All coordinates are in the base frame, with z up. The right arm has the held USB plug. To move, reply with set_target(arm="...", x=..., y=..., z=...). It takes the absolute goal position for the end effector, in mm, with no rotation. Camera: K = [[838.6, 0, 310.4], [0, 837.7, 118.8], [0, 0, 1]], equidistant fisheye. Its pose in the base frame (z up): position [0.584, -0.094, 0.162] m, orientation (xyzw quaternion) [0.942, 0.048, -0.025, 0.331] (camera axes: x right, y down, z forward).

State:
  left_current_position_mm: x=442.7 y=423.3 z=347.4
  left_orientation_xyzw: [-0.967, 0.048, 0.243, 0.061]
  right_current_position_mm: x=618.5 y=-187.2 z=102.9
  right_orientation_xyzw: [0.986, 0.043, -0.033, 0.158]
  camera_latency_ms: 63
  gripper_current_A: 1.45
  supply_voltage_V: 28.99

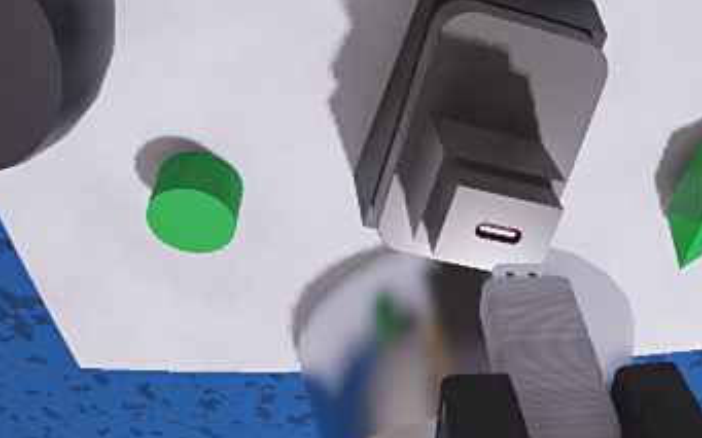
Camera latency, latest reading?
63 ms

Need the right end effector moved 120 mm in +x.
set_target(arm="right", x=738.5, y=-187.2, z=102.9)
